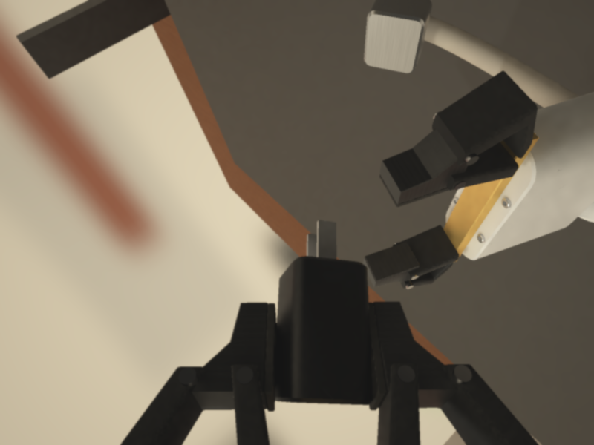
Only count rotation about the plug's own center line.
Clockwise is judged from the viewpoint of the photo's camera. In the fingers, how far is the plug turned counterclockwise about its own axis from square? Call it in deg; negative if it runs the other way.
-14
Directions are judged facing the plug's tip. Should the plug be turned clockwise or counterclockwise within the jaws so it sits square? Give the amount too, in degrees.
14° clockwise
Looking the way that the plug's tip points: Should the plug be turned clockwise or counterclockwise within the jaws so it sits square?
Counterclockwise
